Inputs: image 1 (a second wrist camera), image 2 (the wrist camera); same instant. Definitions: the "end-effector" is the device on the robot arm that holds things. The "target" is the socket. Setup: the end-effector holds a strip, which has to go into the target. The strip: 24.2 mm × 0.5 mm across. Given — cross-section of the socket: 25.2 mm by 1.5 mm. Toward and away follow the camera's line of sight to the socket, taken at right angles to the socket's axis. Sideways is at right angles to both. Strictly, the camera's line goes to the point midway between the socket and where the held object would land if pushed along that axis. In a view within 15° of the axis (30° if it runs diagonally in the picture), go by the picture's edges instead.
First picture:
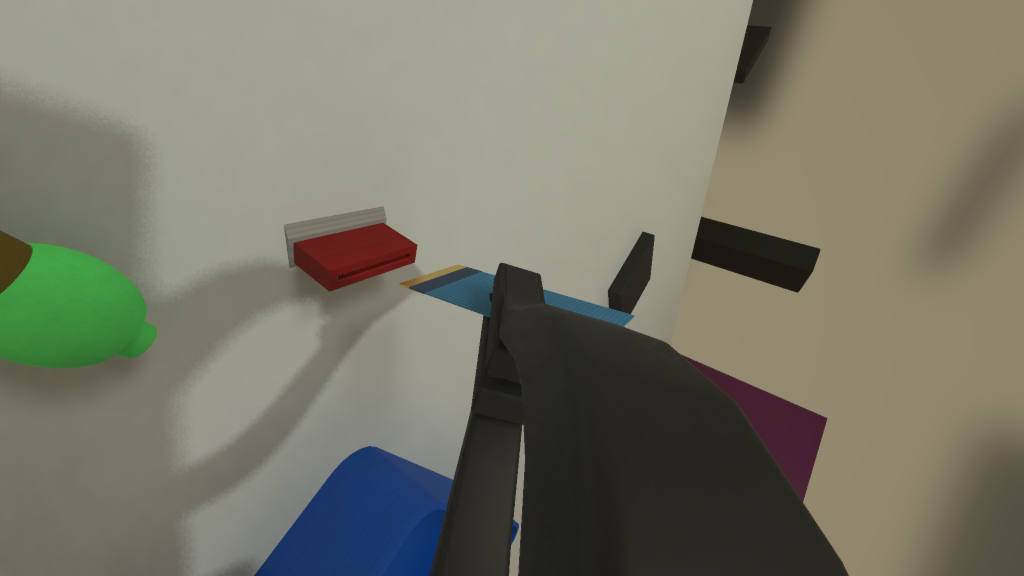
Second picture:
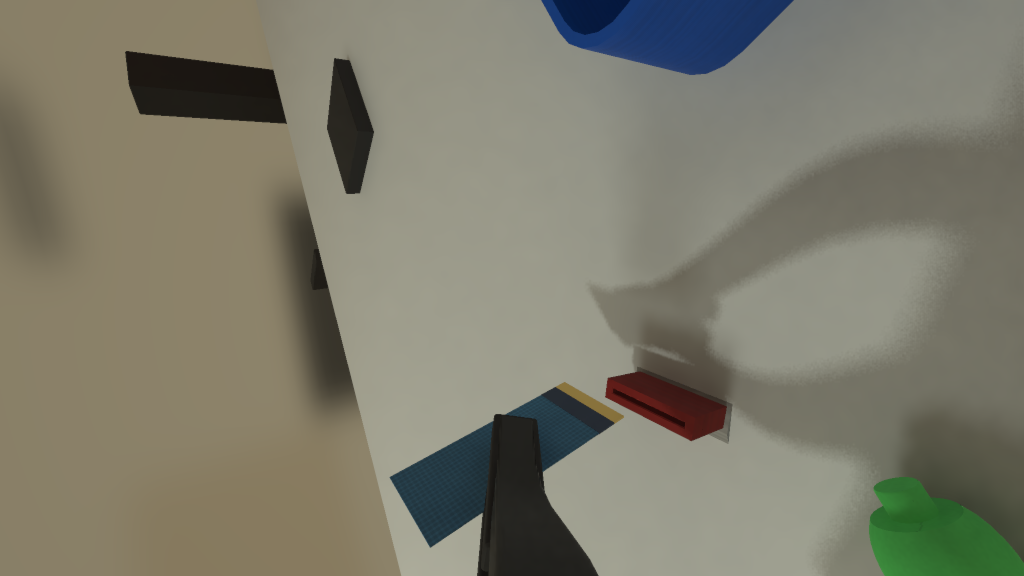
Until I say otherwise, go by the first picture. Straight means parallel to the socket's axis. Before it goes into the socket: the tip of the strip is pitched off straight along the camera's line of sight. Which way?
Away from the lens
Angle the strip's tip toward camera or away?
toward
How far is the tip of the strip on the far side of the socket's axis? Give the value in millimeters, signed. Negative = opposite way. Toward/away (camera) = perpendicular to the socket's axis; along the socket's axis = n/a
8.2
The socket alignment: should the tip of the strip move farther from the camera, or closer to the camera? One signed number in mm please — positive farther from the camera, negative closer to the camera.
-8.2
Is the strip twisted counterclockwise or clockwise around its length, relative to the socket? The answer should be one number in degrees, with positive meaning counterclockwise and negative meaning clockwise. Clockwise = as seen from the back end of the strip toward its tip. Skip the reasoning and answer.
-2
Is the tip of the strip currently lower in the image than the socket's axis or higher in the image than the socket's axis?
Higher
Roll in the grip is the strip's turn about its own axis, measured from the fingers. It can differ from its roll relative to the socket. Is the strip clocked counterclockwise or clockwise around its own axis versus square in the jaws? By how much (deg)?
Counterclockwise, 5 deg
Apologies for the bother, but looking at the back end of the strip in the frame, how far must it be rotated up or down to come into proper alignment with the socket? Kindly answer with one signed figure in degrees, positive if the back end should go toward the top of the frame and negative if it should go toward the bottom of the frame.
-12°
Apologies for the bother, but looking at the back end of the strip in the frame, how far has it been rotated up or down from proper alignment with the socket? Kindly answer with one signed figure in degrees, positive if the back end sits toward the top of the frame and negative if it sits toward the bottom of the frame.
+12°
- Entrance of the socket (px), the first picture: [377, 266]
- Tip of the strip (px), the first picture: [430, 273]
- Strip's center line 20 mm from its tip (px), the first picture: [482, 290]
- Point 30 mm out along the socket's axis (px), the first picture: [451, 319]
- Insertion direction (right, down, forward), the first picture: [-0.78, -0.49, 0.39]
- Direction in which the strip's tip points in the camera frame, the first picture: [-0.82, -0.25, 0.52]
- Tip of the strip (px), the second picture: [592, 398]
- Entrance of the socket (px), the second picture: [645, 406]
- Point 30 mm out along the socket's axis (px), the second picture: [571, 427]
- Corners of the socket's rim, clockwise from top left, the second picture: [612, 388], [684, 422], [683, 427], [612, 392]
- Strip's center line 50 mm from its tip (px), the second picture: [443, 487]
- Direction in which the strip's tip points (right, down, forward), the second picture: [0.81, -0.28, 0.52]
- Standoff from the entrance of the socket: 11.1 mm
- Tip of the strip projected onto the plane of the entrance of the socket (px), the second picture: [616, 392]
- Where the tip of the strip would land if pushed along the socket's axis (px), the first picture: [405, 257]
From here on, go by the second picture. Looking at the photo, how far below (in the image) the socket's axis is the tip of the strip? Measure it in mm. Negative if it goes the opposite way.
-6.1
